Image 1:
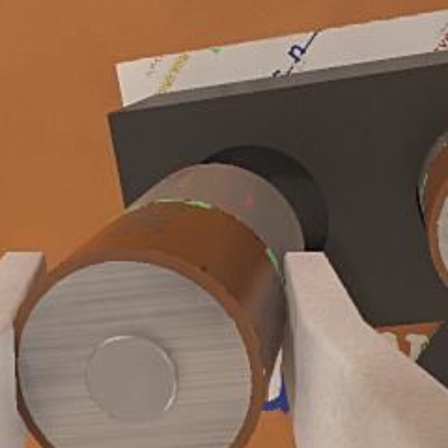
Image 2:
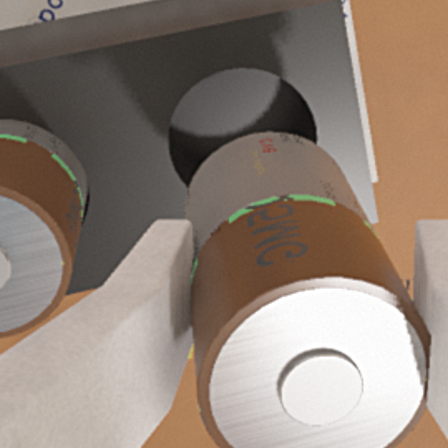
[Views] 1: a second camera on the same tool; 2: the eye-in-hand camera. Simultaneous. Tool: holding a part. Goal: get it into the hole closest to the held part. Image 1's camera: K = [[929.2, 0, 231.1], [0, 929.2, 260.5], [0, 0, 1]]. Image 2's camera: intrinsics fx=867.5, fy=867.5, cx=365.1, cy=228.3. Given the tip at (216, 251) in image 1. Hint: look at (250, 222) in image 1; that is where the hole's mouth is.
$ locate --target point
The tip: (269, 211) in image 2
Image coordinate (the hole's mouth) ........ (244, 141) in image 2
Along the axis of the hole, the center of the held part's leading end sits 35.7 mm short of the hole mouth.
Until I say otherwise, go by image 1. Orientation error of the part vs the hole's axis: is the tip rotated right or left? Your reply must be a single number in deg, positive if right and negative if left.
0

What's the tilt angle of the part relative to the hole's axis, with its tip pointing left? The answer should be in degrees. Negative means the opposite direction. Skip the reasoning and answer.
0

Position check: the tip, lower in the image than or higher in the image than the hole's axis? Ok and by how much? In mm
higher, 2.7 mm

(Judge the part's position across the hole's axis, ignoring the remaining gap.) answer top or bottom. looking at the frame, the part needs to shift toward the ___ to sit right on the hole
bottom
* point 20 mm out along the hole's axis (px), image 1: (237, 244)
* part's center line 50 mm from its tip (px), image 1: (153, 345)
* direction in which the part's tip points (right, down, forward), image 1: [0.15, -0.26, 0.95]
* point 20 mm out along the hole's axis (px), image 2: (252, 171)
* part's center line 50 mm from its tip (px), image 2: (308, 343)
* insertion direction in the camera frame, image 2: [-0.21, -0.41, 0.89]
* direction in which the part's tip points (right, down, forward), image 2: [-0.21, -0.41, 0.89]
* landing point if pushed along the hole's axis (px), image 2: (252, 152)
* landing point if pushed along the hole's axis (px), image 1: (243, 210)
